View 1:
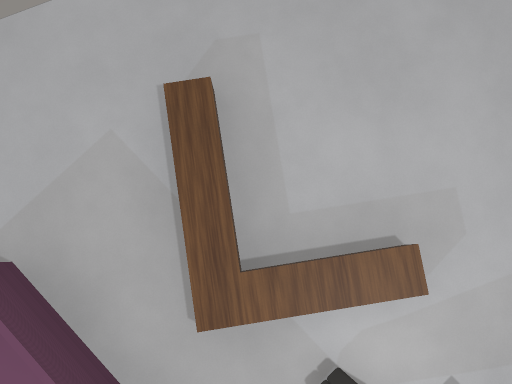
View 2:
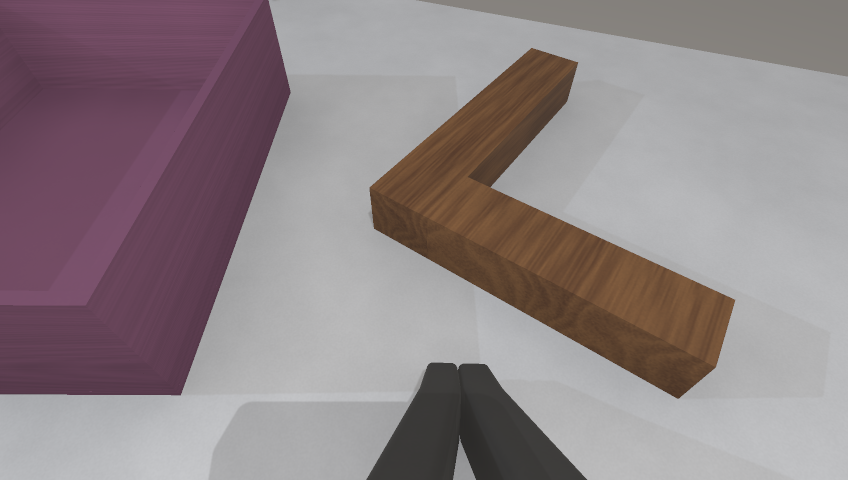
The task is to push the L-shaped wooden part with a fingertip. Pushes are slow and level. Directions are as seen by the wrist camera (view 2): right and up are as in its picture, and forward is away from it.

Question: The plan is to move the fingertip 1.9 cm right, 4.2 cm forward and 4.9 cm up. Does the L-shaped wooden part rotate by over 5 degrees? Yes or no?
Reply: No
